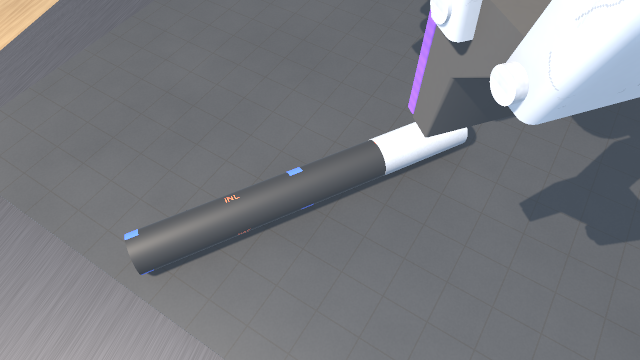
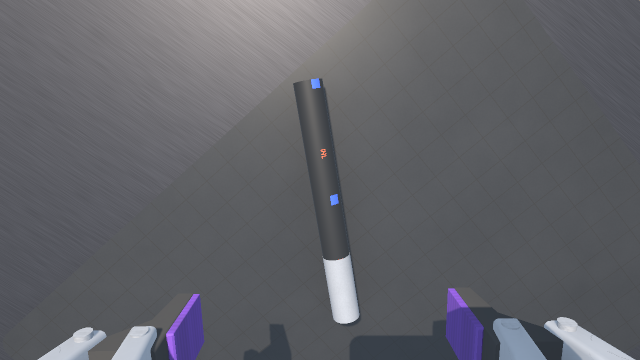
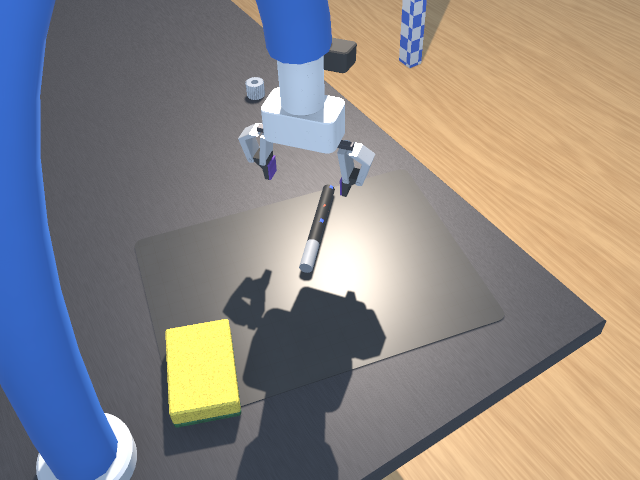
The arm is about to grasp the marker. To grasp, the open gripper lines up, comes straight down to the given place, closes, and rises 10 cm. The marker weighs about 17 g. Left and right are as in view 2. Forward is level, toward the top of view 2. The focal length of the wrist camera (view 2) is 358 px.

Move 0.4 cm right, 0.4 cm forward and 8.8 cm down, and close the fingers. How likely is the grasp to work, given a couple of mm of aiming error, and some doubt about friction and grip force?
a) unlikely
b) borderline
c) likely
c

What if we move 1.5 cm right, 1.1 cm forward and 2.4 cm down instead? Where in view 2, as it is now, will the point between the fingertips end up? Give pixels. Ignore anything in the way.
(360, 256)

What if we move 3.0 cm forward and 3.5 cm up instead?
(326, 283)

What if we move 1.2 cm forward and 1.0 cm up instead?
(324, 297)

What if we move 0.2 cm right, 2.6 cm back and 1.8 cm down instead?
(328, 349)
